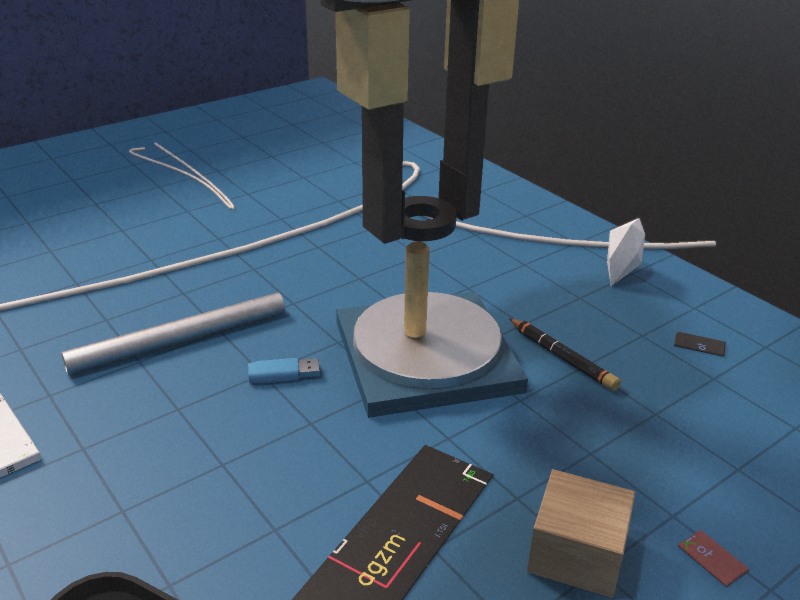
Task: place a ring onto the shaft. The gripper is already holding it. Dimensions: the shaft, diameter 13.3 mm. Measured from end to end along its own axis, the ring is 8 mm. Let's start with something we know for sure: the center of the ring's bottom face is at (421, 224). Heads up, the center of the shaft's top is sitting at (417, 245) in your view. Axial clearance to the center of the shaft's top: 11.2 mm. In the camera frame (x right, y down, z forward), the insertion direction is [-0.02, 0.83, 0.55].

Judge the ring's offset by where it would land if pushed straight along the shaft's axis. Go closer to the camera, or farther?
Closer.
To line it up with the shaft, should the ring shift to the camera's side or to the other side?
the camera's side
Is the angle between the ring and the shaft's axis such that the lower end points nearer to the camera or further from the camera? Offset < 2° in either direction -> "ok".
ok
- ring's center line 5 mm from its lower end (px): (421, 216)
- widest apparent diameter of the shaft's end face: 17 px
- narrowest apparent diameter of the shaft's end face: 8 px
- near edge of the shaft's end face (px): (417, 249)
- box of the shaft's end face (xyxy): [409, 241, 426, 249]
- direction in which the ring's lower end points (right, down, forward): [-0.01, 0.83, 0.56]
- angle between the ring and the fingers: 0°
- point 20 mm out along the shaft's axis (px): (418, 213)
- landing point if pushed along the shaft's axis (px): (420, 242)
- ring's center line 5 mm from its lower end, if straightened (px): (421, 216)
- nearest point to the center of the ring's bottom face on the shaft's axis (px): (418, 227)
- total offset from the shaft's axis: 4.2 mm
